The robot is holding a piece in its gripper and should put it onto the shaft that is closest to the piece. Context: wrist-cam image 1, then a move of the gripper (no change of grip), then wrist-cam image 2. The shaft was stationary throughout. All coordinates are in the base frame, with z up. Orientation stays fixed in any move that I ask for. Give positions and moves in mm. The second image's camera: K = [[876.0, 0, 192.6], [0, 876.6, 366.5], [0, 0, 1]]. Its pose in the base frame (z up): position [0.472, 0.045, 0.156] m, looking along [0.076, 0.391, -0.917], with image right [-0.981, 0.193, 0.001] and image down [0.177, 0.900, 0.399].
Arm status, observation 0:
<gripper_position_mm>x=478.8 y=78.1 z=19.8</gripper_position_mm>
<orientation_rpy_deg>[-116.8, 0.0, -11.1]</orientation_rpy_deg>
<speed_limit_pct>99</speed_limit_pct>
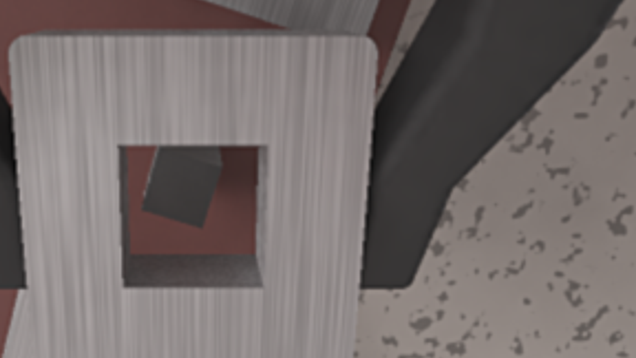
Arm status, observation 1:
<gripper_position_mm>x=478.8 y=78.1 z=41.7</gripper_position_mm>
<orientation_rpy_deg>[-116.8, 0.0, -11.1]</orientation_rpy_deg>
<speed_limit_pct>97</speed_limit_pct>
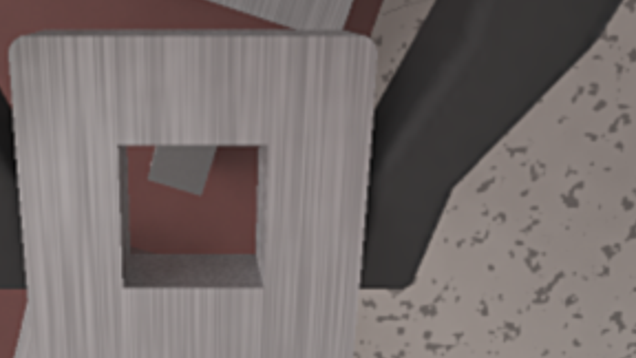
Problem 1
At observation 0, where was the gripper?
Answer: x=478.8 y=78.1 z=19.8

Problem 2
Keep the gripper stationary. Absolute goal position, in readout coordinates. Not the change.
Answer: x=478.8 y=78.1 z=41.7
